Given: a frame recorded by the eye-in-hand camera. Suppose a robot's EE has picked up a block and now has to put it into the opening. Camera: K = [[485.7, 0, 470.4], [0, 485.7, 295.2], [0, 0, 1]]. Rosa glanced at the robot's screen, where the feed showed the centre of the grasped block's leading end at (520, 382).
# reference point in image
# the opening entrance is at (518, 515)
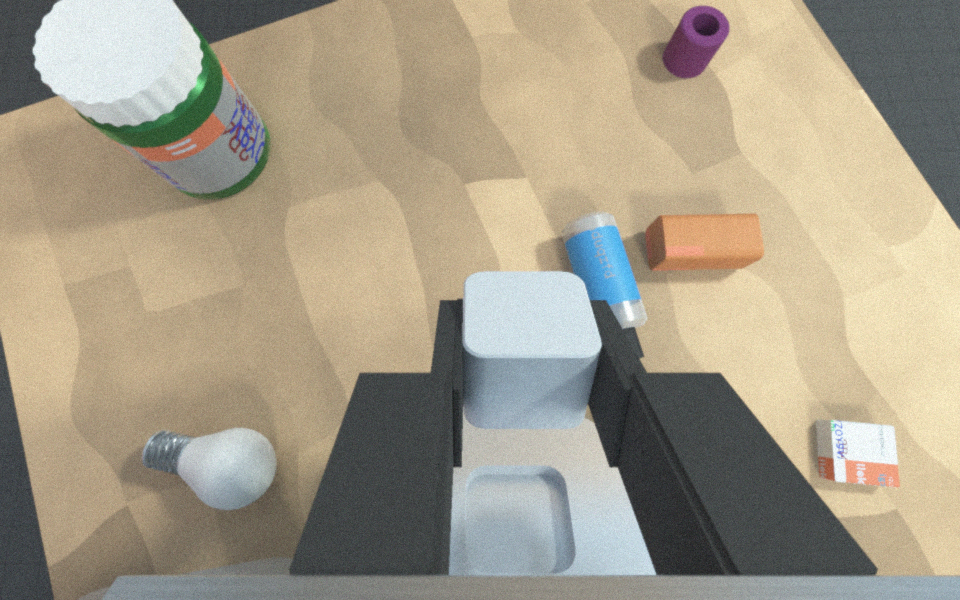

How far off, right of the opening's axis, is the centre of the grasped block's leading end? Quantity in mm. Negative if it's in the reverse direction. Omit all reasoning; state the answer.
-3.9

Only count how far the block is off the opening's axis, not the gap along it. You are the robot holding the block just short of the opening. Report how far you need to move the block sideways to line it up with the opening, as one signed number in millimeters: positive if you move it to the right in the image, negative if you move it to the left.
+3.9 mm

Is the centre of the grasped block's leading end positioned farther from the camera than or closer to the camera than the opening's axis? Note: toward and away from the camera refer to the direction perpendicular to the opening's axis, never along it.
farther

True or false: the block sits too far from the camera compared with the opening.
True

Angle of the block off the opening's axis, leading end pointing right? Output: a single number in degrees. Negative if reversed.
1.1

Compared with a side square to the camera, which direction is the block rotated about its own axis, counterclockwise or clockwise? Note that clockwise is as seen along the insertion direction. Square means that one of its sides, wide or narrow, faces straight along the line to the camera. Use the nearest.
counterclockwise

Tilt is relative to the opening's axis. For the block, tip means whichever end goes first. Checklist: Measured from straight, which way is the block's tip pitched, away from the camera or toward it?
The tip is pitched 4.9° toward the camera.

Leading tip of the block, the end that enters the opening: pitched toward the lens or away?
Toward the lens

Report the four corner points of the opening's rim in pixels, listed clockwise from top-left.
(465, 465), (563, 465), (579, 573), (465, 573)

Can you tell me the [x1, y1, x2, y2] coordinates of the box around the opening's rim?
[465, 465, 579, 573]

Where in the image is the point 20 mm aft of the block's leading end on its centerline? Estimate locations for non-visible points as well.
(527, 313)

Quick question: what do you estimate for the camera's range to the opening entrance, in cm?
14.2 cm

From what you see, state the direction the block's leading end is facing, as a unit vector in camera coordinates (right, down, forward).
[0.00, 0.77, 0.63]

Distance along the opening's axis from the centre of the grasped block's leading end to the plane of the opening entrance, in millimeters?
44.6 mm

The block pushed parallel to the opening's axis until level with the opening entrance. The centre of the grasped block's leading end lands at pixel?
(509, 475)

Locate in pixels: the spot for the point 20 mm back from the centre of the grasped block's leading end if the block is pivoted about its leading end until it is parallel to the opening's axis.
(528, 319)
